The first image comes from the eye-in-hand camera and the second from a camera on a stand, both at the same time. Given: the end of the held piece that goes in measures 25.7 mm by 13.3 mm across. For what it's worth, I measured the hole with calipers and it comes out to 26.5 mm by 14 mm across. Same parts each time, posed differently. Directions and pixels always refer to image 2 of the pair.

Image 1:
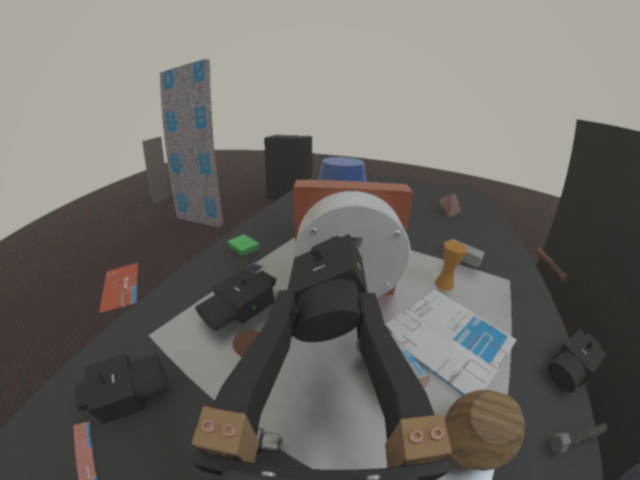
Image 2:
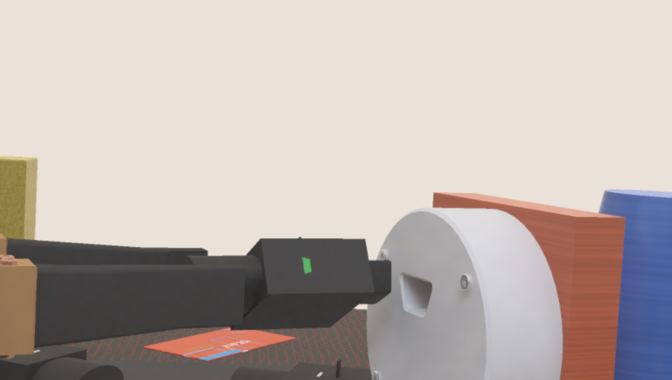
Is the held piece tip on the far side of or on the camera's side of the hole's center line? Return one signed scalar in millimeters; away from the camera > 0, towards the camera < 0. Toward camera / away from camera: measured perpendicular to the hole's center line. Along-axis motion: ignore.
14.9
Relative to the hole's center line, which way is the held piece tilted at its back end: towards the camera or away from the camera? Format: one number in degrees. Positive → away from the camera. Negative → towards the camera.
0
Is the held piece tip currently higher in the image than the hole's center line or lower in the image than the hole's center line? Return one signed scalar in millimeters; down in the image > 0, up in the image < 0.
-5.0

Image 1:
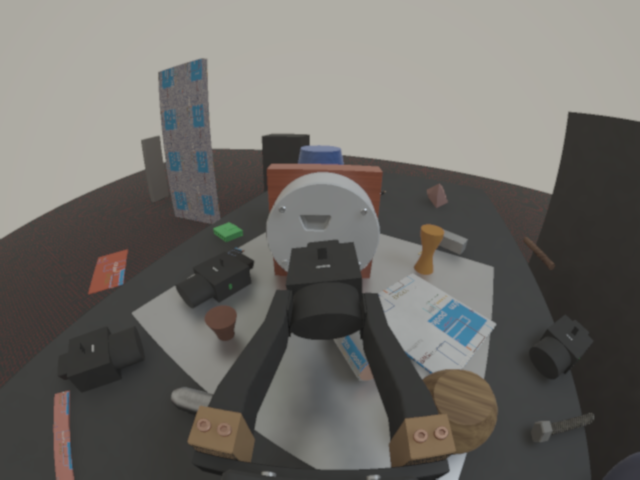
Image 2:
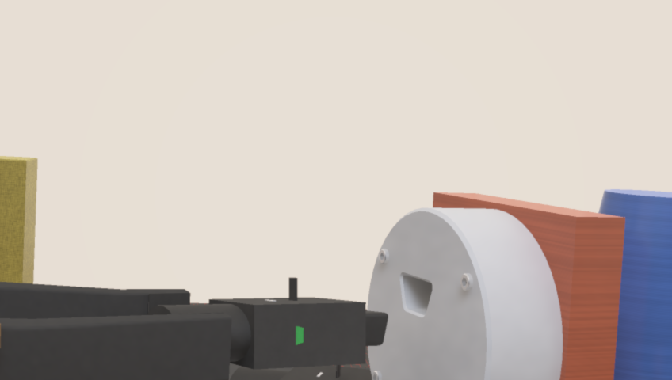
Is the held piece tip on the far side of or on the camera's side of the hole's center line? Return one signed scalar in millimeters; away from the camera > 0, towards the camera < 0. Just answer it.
-5.9
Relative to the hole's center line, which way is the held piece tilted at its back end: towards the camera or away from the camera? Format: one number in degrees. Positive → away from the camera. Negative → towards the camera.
-3
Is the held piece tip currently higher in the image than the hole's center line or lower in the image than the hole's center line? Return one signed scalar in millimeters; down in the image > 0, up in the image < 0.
12.6
